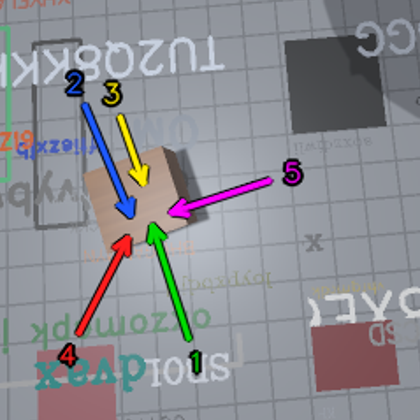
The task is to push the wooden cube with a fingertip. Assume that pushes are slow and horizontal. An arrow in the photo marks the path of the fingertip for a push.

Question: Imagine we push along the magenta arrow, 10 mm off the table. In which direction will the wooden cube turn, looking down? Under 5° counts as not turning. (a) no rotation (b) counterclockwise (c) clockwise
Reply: c
